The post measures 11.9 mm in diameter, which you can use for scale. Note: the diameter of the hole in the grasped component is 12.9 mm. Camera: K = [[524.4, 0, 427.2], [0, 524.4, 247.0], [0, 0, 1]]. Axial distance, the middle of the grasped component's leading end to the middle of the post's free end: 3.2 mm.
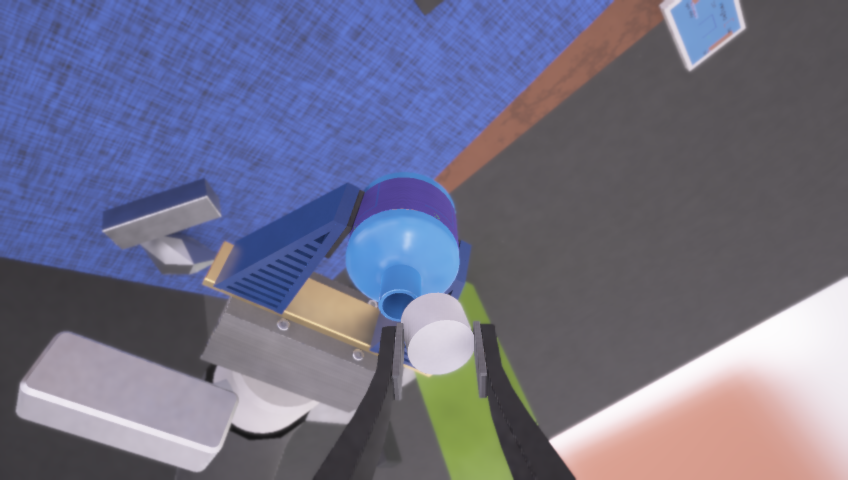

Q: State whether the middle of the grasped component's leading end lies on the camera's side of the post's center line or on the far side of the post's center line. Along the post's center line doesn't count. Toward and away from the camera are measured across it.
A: far side

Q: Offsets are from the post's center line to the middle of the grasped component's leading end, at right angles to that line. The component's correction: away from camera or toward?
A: Toward the camera.

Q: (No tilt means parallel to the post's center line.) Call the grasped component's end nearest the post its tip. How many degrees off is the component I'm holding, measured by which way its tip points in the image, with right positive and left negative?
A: -10.4°

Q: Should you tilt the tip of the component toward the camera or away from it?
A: toward

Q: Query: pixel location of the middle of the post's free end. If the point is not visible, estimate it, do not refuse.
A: [399, 306]

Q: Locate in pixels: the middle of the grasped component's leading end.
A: [432, 318]

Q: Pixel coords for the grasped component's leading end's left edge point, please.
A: [400, 321]

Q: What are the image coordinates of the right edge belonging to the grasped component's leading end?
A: [463, 316]

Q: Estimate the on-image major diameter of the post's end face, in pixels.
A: 43 px

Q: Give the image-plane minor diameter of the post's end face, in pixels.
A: 32 px

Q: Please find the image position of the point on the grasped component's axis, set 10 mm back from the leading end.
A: [439, 341]

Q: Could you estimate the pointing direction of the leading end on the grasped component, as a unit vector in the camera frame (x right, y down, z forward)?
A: [-0.18, -0.48, 0.86]

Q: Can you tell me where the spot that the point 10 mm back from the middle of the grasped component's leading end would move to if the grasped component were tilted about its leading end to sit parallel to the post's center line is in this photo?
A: [432, 345]

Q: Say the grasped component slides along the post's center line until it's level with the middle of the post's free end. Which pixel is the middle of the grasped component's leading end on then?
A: [432, 310]
